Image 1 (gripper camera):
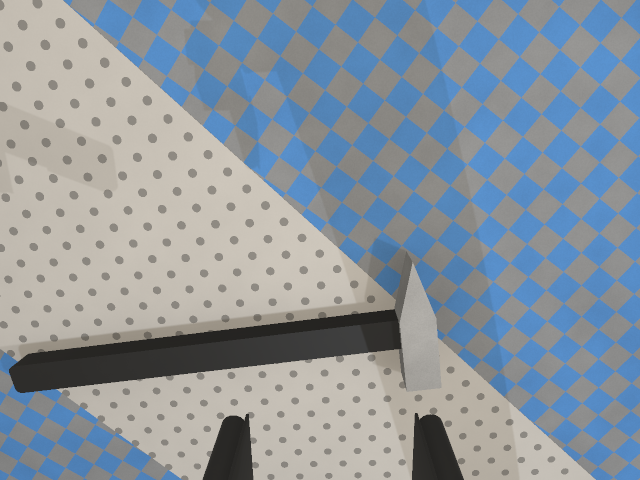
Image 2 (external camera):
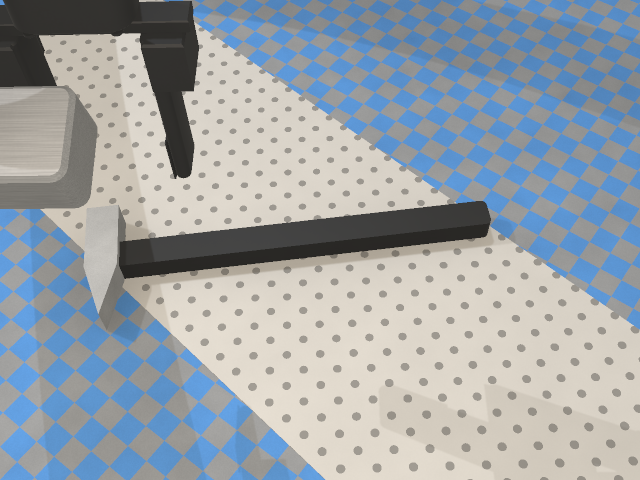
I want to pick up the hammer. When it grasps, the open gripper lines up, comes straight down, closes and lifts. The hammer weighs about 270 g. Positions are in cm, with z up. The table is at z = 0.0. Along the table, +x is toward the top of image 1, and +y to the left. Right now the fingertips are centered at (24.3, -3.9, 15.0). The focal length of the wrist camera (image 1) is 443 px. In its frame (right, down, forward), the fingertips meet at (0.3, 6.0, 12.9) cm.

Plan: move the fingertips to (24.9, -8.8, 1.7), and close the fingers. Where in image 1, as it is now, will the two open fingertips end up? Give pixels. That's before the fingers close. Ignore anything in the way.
(372, 273) and (454, 272)

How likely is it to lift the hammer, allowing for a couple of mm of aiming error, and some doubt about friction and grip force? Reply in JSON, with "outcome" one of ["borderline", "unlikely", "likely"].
{"outcome": "likely"}

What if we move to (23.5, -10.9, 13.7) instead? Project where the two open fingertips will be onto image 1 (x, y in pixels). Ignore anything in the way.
(474, 442) and (622, 442)

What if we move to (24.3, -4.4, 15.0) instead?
(268, 450) and (430, 449)

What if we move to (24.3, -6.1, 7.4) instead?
(325, 327) and (428, 326)

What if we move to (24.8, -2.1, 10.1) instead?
(225, 346) and (344, 345)

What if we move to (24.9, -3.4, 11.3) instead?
(252, 361) and (379, 360)

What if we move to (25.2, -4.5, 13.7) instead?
(275, 395) and (425, 394)

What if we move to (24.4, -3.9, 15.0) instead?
(249, 446) and (411, 446)

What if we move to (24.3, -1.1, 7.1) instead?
(219, 324) and (320, 323)
